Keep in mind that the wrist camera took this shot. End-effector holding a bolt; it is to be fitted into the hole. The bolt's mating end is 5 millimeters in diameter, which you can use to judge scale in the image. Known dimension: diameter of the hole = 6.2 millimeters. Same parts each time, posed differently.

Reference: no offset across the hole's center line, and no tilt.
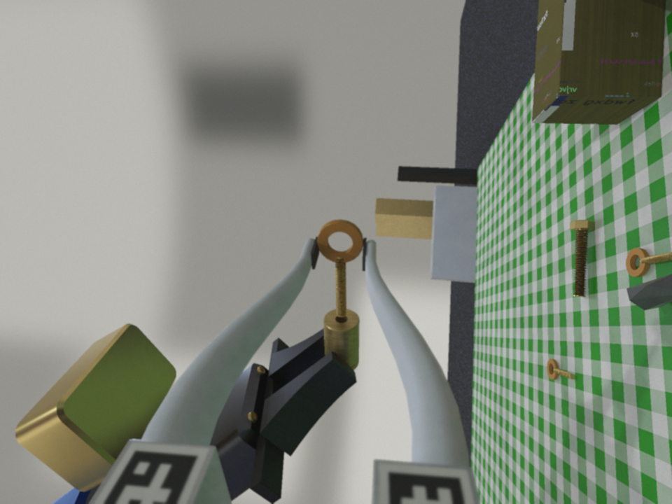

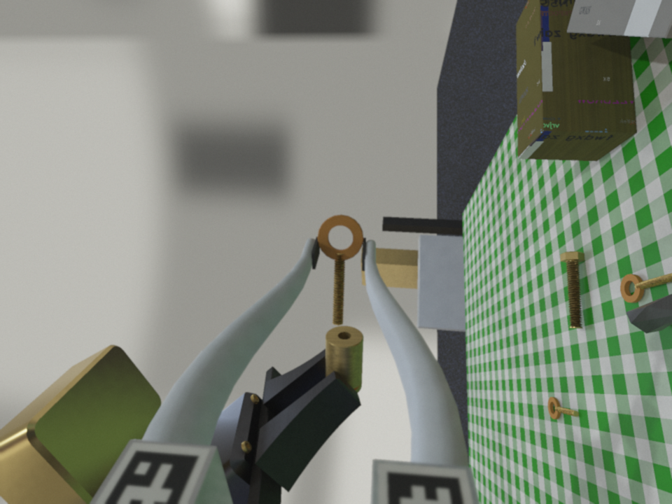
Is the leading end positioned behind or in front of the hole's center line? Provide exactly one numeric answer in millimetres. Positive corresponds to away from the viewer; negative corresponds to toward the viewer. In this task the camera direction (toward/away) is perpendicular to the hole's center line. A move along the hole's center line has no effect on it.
-1.1
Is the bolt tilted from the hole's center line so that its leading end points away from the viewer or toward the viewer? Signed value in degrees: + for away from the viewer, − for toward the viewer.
-11
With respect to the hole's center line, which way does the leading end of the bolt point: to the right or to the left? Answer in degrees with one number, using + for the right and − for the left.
-1
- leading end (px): (337, 323)
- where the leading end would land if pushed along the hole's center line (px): (337, 337)
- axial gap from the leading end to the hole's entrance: 7.1 mm

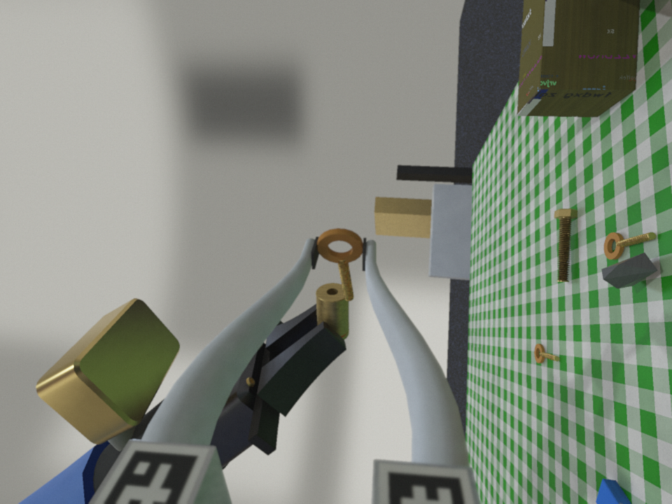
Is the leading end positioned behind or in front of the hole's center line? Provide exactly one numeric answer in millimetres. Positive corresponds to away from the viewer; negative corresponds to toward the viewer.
-6.6
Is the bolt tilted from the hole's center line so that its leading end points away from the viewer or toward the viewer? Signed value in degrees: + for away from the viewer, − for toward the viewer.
+20
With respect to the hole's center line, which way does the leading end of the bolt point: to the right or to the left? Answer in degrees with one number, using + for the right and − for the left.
+6
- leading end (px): (349, 297)
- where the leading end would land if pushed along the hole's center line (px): (349, 299)
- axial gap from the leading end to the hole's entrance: 0.9 mm

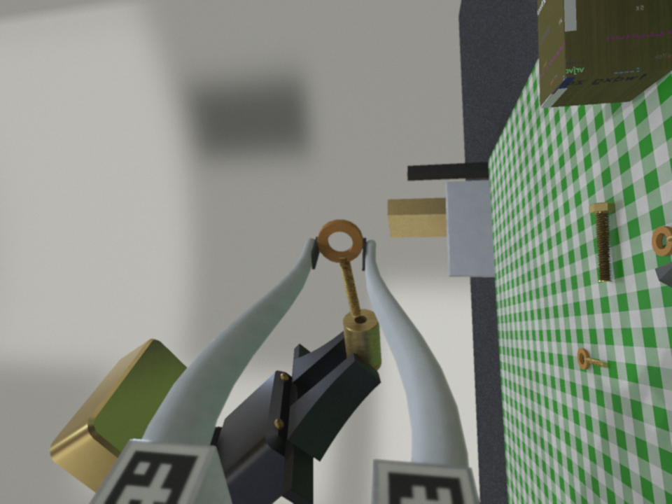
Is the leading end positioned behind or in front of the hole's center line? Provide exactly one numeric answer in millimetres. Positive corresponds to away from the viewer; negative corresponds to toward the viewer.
+0.2
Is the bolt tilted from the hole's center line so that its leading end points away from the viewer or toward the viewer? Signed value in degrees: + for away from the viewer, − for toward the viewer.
-1
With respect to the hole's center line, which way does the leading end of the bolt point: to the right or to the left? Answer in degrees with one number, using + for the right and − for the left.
+6
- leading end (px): (356, 314)
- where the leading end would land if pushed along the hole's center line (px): (356, 319)
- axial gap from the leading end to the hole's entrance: 3.3 mm

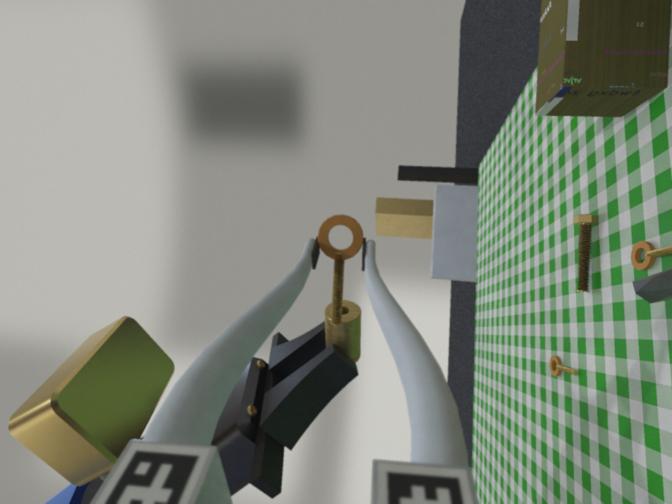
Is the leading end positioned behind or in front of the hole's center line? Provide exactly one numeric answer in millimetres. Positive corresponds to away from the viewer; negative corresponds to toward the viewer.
-10.7
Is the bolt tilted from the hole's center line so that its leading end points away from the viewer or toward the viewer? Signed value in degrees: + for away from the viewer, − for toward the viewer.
-20
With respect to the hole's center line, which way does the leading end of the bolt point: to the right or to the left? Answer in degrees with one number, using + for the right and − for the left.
-4
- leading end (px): (336, 323)
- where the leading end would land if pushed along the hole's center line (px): (336, 325)
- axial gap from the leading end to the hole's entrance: 0.9 mm

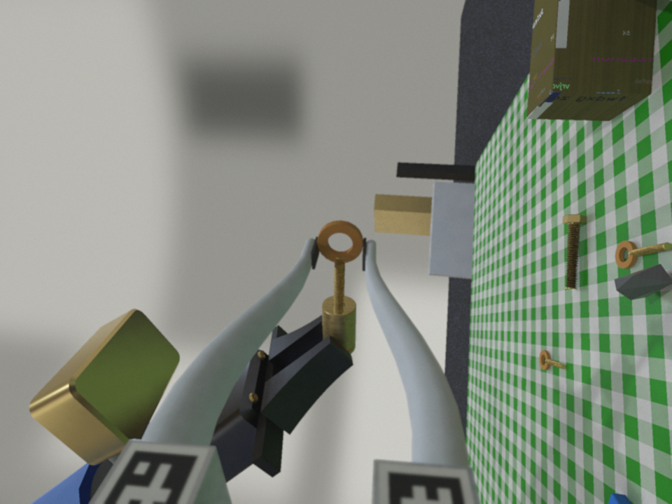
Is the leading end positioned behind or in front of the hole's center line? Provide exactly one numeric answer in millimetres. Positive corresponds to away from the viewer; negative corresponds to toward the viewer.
-7.9
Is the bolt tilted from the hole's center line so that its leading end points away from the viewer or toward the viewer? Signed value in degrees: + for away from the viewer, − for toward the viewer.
+2
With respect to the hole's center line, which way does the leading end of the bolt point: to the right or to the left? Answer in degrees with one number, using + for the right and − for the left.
-2
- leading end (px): (338, 312)
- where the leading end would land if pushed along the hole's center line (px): (338, 314)
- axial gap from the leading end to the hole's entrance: 1.7 mm

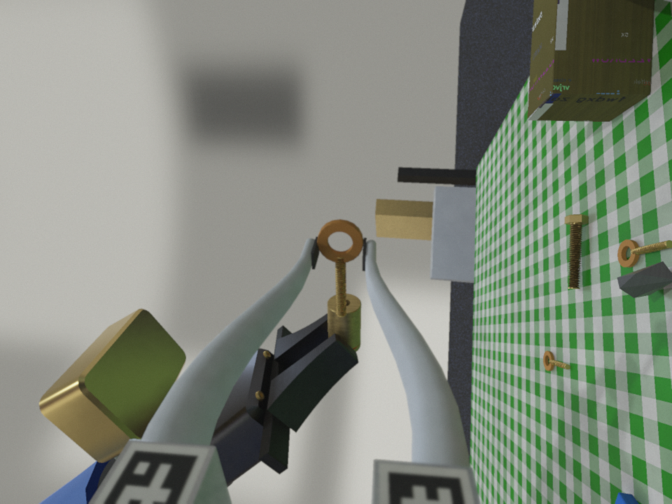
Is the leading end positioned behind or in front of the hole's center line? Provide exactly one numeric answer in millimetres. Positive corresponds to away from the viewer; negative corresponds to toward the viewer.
-11.7
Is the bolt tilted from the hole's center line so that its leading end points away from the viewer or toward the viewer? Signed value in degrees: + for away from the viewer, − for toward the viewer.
0
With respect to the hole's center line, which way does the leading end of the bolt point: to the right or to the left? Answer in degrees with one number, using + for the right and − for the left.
0
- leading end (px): (341, 314)
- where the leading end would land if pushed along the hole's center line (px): (341, 317)
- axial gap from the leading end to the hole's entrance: 1.9 mm

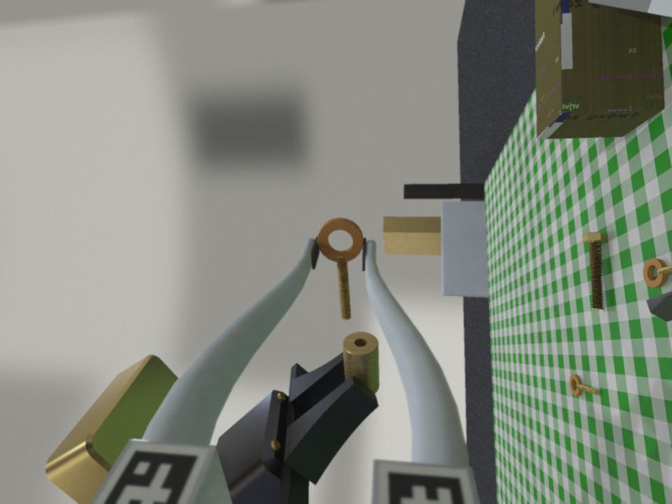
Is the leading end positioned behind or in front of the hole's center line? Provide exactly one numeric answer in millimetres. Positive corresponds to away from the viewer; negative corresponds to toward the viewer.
+0.6
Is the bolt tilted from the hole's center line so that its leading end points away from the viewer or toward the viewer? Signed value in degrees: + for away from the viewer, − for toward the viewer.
-2
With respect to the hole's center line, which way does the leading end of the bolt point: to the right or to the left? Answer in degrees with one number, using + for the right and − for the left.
0
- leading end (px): (346, 317)
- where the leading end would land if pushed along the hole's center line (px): (347, 342)
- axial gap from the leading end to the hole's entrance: 14.8 mm
